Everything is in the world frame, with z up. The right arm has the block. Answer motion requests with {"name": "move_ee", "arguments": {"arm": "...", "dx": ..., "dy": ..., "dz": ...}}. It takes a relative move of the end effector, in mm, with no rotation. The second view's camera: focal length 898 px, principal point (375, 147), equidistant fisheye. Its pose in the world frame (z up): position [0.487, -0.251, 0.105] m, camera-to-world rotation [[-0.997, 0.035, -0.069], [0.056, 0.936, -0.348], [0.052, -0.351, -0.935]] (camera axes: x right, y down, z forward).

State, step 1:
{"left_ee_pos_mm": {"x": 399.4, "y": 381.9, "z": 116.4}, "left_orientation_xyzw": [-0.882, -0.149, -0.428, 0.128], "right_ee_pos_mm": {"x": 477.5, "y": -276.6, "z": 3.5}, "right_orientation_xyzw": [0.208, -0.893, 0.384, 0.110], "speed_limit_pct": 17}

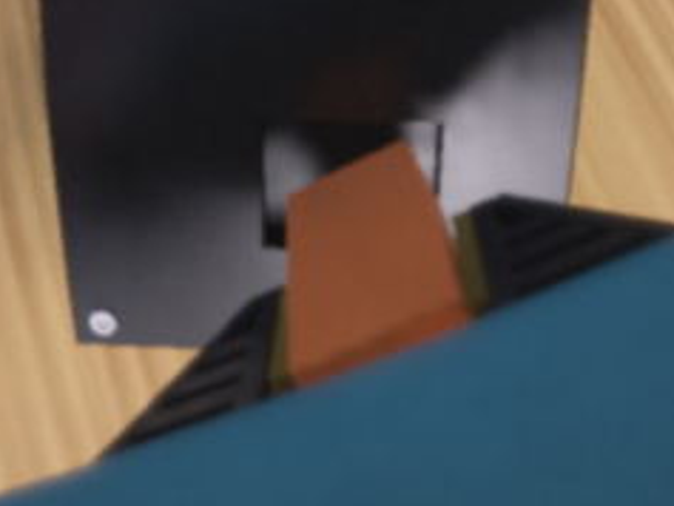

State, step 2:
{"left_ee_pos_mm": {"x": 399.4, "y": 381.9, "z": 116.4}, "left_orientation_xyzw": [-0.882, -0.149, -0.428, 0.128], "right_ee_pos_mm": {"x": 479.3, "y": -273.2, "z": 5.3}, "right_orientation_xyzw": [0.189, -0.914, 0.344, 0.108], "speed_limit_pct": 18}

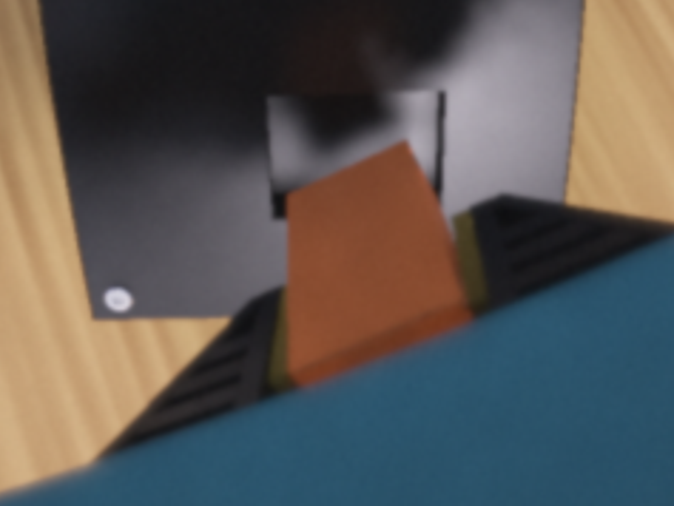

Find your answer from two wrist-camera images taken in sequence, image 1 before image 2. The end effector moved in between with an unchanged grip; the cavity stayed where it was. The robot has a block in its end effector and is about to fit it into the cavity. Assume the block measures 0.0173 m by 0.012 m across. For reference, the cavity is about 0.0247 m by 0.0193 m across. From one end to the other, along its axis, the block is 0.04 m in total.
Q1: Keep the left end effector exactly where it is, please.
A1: {"name": "move_ee", "arguments": {"arm": "left", "dx": 0.0, "dy": 0.0, "dz": 0.0}}
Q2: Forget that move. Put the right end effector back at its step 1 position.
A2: {"name": "move_ee", "arguments": {"arm": "right", "dx": -1.8, "dy": -3.4, "dz": -1.8}}
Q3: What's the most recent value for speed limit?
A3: 18%
